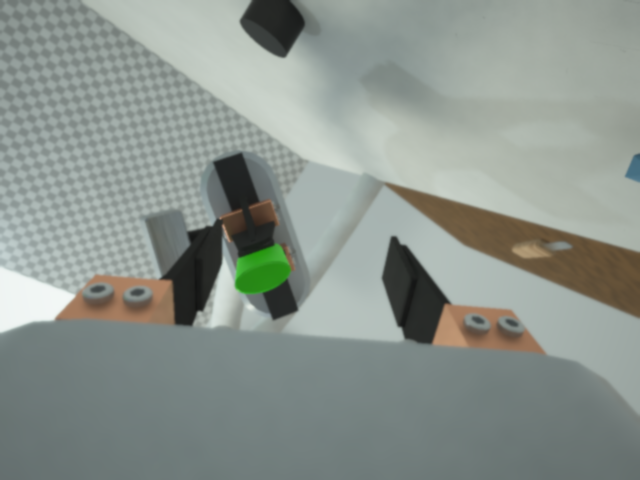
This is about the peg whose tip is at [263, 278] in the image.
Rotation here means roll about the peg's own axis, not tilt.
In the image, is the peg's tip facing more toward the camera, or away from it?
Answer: Toward
